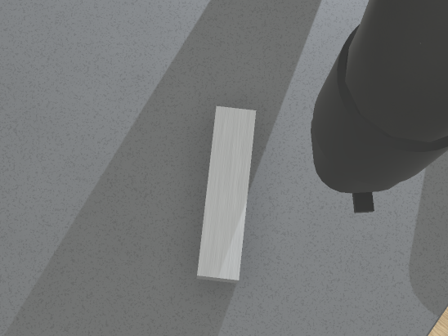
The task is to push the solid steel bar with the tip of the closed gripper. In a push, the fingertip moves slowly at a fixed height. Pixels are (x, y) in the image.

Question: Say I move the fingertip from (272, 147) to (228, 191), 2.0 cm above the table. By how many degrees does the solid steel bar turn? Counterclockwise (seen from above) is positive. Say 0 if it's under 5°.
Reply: 10
